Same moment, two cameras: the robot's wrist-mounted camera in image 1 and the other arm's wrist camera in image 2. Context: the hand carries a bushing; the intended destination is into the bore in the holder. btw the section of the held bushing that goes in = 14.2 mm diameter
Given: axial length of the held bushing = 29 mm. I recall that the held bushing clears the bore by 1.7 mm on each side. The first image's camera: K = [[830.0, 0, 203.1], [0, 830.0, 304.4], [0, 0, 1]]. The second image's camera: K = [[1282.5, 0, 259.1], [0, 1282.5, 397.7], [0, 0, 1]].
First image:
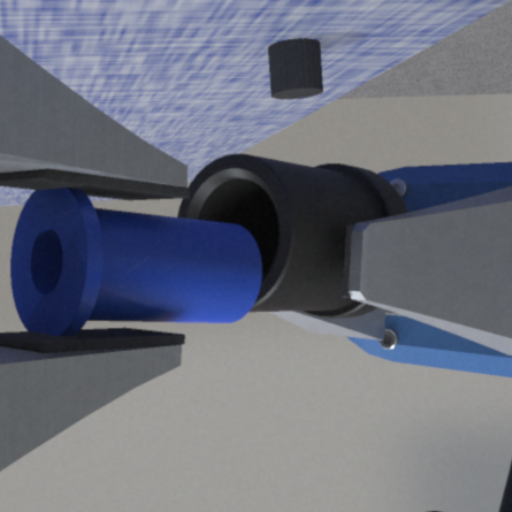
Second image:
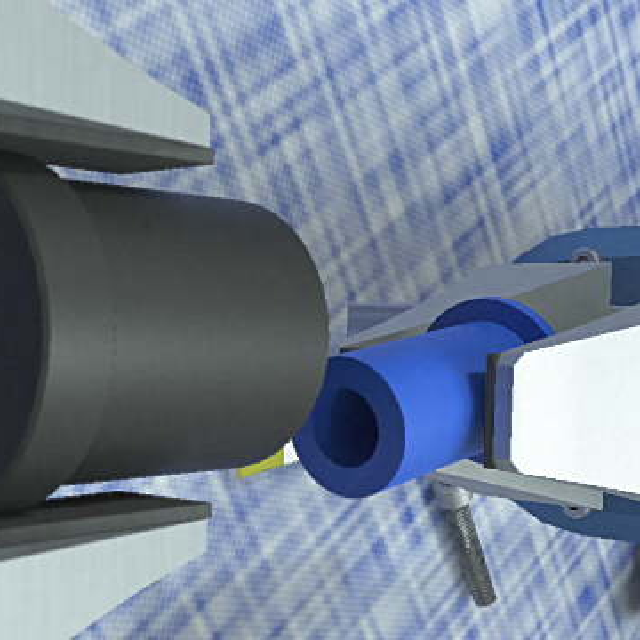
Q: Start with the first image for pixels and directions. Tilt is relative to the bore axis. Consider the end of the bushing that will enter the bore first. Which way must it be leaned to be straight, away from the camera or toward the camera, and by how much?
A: Away from the camera, 8.1°
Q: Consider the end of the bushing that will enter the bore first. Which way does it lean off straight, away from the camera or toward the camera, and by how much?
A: Toward the camera, 8.1°
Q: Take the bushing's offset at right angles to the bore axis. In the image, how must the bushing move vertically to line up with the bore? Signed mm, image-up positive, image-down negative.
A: +6.0 mm
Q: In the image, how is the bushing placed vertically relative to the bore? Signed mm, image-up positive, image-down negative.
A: -6.0 mm
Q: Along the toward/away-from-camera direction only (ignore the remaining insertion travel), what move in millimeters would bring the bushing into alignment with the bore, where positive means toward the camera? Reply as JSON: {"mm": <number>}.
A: {"mm": -9.0}
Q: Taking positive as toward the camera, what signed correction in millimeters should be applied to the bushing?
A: -9.0 mm
